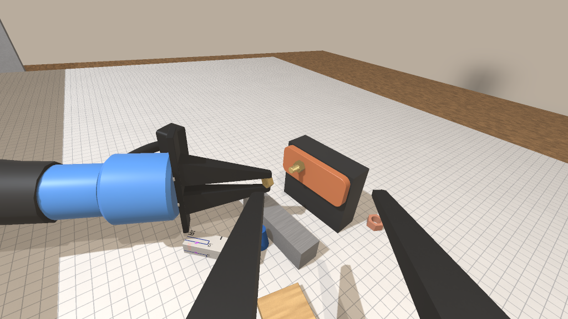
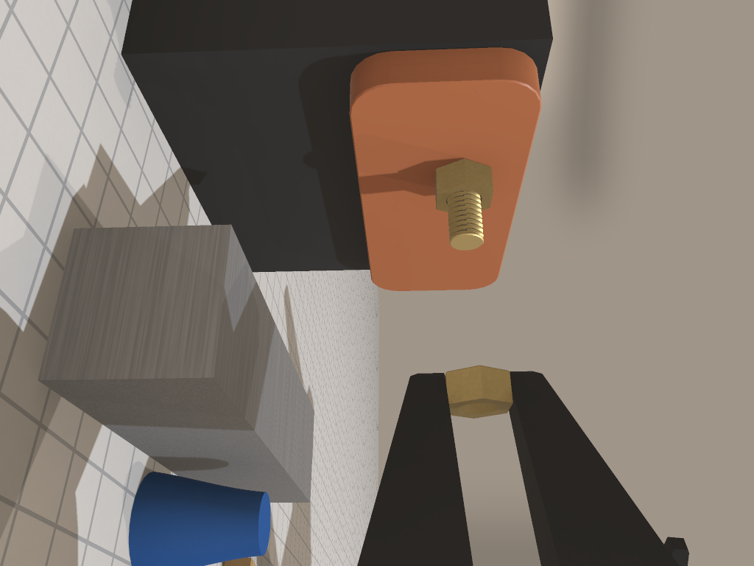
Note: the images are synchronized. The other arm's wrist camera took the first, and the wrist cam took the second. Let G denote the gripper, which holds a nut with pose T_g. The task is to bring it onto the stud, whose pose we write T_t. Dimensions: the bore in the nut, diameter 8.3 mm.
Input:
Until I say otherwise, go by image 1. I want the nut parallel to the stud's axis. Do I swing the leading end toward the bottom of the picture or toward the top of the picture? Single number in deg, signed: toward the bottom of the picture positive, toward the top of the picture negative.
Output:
-1
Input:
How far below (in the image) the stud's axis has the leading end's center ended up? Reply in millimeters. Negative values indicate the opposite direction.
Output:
-1
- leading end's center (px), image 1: (269,180)
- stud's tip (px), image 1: (290,170)
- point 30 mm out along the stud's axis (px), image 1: (271,179)
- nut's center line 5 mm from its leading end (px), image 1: (266,181)
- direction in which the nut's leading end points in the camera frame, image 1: [0.75, -0.30, 0.59]
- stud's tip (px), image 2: (466,242)
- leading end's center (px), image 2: (475,376)
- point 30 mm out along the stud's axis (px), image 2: (474,370)
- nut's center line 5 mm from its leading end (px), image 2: (477,400)
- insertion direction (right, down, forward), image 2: [0.00, -0.90, 0.43]
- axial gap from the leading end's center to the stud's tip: 32 mm
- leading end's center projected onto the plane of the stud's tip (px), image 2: (466,241)
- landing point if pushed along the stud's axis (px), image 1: (290,170)
